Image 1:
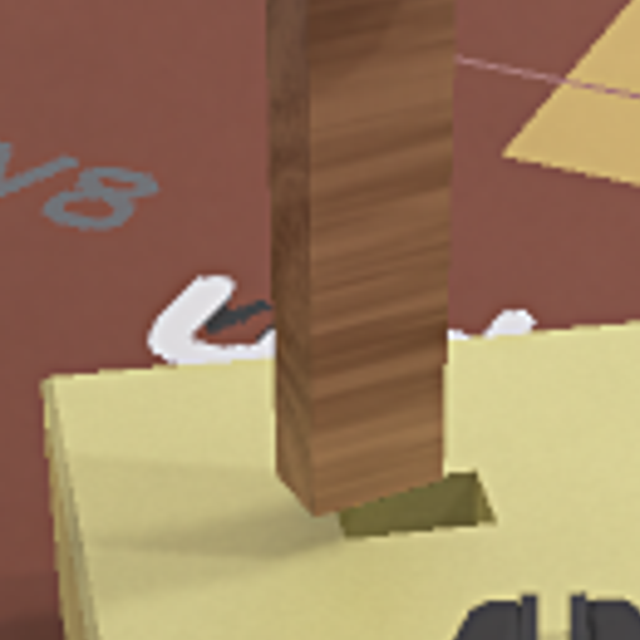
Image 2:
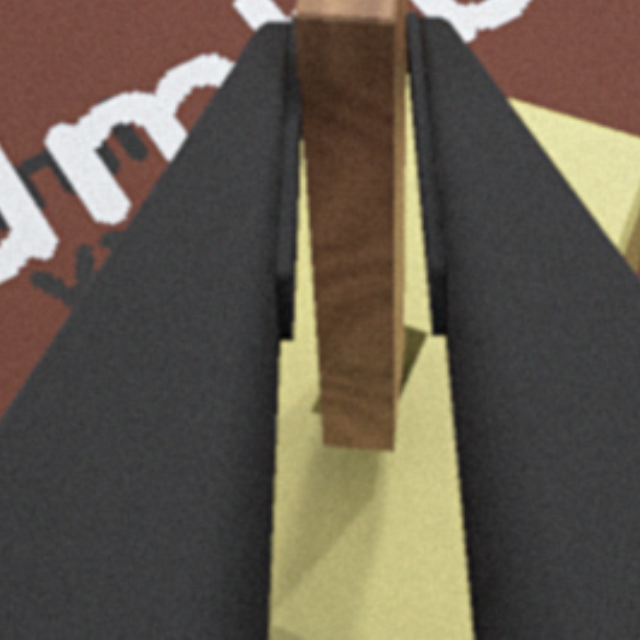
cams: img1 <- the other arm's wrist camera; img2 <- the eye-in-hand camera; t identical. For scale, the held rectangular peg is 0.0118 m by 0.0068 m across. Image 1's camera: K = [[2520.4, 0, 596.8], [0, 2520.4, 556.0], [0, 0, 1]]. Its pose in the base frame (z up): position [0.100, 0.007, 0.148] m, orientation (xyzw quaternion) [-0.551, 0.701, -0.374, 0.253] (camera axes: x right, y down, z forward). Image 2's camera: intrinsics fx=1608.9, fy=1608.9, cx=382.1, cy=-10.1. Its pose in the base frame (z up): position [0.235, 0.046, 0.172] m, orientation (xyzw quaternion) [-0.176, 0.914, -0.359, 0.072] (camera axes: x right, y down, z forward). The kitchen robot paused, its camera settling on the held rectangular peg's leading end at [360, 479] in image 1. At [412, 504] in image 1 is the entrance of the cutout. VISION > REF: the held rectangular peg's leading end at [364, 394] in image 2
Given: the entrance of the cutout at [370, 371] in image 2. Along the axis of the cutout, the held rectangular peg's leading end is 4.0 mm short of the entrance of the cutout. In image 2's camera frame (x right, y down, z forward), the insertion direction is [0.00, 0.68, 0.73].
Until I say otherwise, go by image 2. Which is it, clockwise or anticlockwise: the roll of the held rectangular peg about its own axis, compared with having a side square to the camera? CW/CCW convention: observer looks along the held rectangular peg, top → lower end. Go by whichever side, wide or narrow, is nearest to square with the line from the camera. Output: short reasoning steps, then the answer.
Across its lower end, its midline runs from [330, 392] to [399, 397]
Square to the camera, that would run from [329, 395] to [399, 393]
So it's rolled about 7° clockwise
So: Clockwise

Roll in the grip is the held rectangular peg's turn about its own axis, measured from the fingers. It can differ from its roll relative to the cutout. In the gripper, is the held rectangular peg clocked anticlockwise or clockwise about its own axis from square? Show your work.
Across its lower end, its midline runs from [330, 392] to [399, 397]
Square in the fingers, that would run from [329, 395] to [399, 393]
So it's rolled about 7° clockwise
So: Clockwise

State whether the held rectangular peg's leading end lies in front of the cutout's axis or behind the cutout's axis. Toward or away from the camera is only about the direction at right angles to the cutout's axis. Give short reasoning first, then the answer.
Image 2: lower end at [364, 394], cutout at [370, 371]
Image 1: lower end at [360, 479], cutout at [412, 504]
Let g be the gap along the axis, d the offset away from image 2's camera, and s the offset to the right in image 2
s ≈ -0.6 mm
In image 2 it looks -2.2 mm out along the axis: 0.5 g + 0.87 d = -2.2
In image 1 it looks 2.0 mm out along the axis: 0.82 g + 0.34 d - 0.47 s = 2.0
Solving: g = 4.1 mm, d = -4.9 mm
So: In front

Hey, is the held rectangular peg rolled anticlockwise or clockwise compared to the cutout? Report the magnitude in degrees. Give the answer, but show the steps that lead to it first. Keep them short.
Across its lower end, its midline runs from [330, 392] to [399, 397]
Matched to the cutout, that would run from [332, 383] to [397, 406]
So it's rolled about 17° anticlockwise
So: Anticlockwise, 17°
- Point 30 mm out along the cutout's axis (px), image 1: [417, 182]
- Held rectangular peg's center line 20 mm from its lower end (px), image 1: [360, 265]
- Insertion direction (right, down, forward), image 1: [-0.06, 0.80, 0.59]
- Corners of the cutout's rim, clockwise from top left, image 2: [359, 308], [428, 332], [382, 438], [310, 411]
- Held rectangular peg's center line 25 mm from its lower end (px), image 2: [360, 250]
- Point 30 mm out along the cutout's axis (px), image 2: [367, 197]
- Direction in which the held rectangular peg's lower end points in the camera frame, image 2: [0.00, 0.68, 0.73]
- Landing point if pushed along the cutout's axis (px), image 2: [365, 415]
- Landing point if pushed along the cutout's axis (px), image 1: [359, 520]
